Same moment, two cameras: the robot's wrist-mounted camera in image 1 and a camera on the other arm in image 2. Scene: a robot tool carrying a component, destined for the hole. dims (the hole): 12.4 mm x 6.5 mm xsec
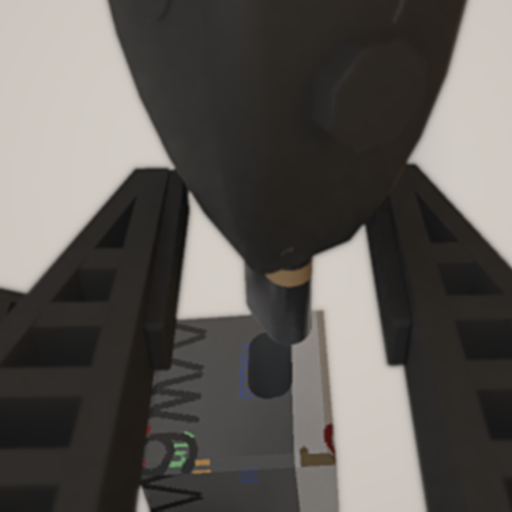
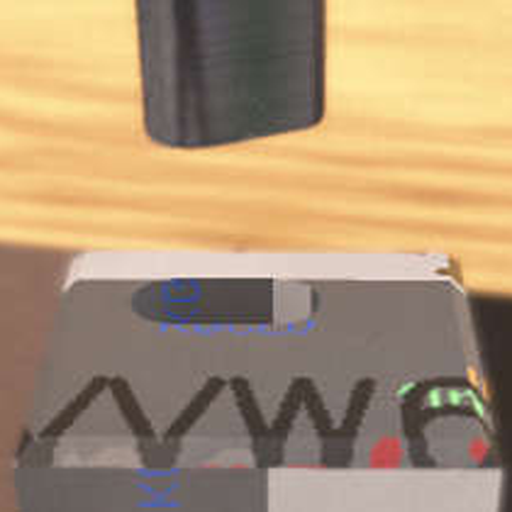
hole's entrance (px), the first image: [270, 363]
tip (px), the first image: [277, 316]
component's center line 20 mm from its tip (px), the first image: [275, 197]
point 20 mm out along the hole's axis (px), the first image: [256, 262]
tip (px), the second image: [236, 127]
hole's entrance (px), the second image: [225, 300]
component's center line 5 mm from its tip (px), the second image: [233, 41]
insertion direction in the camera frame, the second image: [0.00, 0.78, 0.63]
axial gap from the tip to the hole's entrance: 11 mm
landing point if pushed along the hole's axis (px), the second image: [239, 287]
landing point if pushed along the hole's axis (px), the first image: [283, 367]
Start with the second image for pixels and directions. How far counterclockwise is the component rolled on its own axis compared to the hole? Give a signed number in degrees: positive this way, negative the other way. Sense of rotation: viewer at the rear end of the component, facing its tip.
+30
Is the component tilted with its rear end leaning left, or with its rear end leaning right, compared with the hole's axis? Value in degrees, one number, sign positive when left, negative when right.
+1
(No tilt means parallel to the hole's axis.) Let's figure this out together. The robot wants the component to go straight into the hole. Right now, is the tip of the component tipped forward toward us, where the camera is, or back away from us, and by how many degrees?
Forward toward us, 4 degrees.
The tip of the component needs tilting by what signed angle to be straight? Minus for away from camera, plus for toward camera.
-4°
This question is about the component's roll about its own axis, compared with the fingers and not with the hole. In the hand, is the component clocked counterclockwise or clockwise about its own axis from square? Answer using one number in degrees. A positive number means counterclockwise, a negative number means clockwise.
+30
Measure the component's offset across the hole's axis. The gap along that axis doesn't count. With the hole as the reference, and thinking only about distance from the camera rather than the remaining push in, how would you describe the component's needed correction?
Closer to the camera
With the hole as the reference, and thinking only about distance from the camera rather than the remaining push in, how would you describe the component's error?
Further from the camera than the target
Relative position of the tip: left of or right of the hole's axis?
right
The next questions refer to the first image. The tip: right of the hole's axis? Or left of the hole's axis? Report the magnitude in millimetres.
2 mm right
